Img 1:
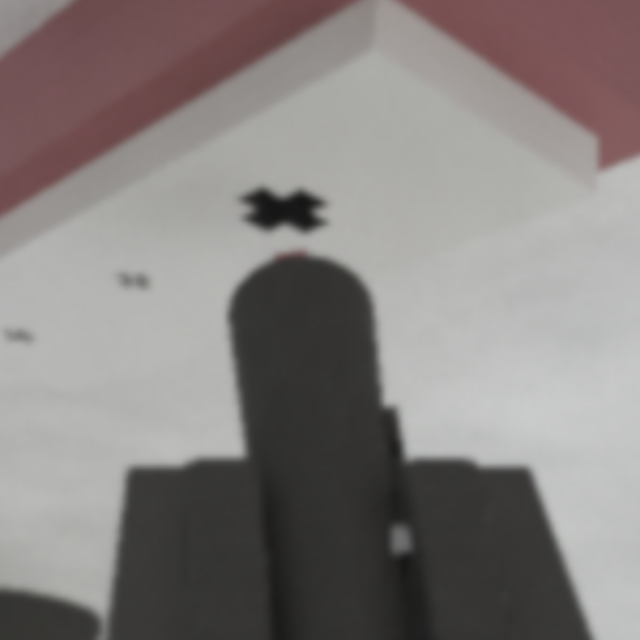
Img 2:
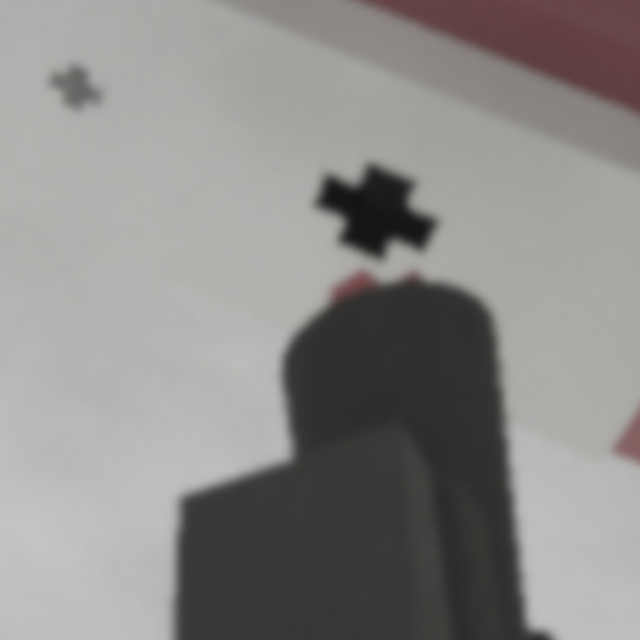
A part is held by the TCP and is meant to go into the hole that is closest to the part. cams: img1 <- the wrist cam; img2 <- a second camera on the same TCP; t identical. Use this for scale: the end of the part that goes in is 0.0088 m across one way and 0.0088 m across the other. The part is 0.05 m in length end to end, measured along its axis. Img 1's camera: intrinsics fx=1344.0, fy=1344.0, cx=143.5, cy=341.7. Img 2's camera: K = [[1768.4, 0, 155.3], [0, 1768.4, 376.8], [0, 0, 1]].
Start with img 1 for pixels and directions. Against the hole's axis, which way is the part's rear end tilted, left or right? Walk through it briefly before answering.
Tip at [297, 281]
30 mm back along its center line: [325, 532]
If it were straight, that would be at [266, 581]
The difference has a component of 50.6 px right
At about 11.75 px/mm, that's 50.6 / 11.75 = 4.3 mm
Its rear end leans asin(4.3 / 30) = 8° that way, so its tip points left
So: Right
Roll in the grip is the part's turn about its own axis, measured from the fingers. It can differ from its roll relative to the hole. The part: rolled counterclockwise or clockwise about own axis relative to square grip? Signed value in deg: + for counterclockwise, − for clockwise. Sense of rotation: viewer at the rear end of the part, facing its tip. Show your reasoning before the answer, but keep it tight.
Across its tip, its midline runs from [255, 289] to [339, 273]
Square in the fingers, that would run from [254, 281] to [339, 281]
So it's rolled about 14° counterclockwise
So: 14
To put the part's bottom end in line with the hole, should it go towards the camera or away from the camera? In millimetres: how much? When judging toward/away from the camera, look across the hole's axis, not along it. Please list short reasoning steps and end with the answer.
Img 1: tip at [297, 281], hole at [283, 211]
Img 2: tip at [381, 307], hole at [375, 213]
Let g be the gap along the axis, d the offset away from img 1's camera, and s the offset to the right in img 1
s ≈ 2.0 mm
In img 1 it looks 6.7 mm out along the axis: 0.87 g + 0.49 d = 6.7
In img 2 it looks 3.3 mm across the axis (right is positive): -0.74 d + 0.67 s = 3.3
Solving: g = 9.2 mm, d = -2.6 mm
So: Away, 2.6 mm
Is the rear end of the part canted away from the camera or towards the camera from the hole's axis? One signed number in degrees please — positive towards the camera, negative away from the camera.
20
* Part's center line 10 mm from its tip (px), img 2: [393, 405]
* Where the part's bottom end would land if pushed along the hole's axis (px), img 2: [415, 228]
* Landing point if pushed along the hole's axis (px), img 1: [305, 200]
